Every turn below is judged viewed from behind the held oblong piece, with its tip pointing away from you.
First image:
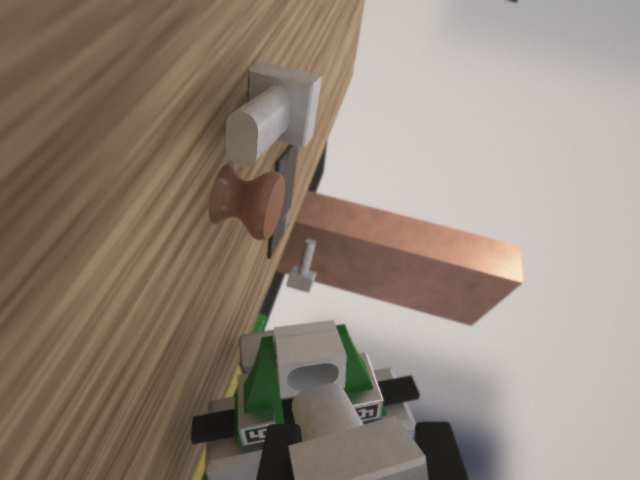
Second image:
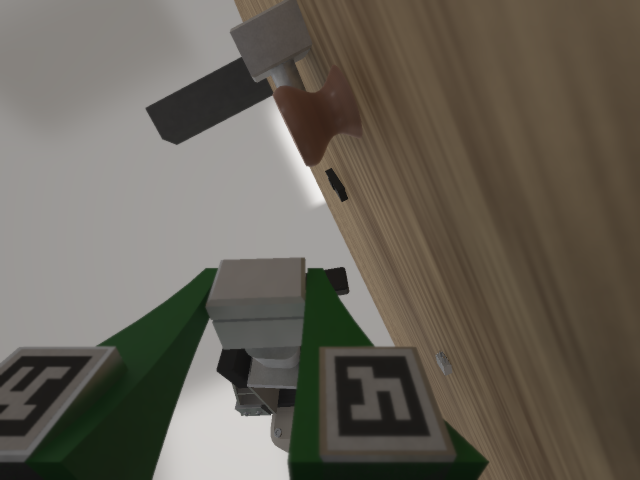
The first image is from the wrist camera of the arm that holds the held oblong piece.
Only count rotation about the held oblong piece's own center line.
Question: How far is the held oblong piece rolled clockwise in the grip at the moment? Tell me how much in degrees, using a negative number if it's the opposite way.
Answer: -5

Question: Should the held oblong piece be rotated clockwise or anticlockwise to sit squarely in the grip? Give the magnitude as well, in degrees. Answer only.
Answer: 5 degrees clockwise
